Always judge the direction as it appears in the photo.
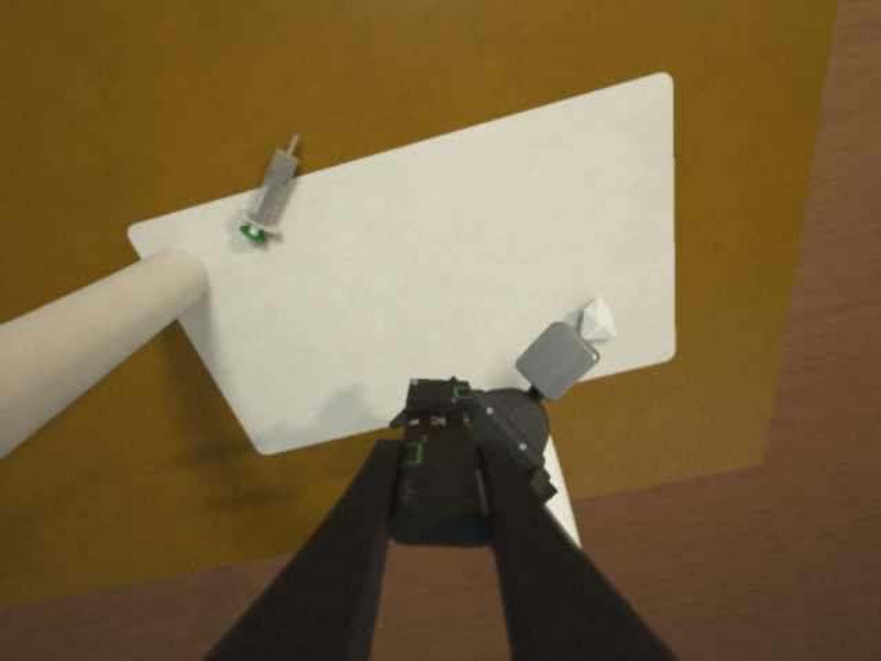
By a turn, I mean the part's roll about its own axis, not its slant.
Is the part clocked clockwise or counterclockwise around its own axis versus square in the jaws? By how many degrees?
3 degrees clockwise
